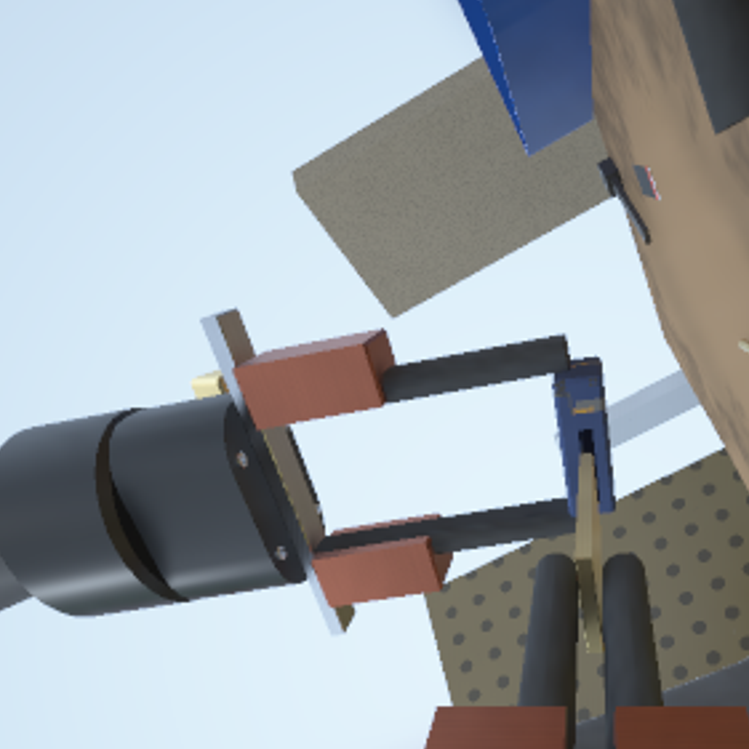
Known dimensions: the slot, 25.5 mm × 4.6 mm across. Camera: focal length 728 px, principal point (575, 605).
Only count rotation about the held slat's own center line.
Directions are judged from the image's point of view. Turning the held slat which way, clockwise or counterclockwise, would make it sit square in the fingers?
clockwise
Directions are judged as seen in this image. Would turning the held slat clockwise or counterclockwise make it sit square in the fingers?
clockwise
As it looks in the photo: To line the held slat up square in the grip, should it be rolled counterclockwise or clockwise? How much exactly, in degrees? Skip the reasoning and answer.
clockwise, 6 degrees
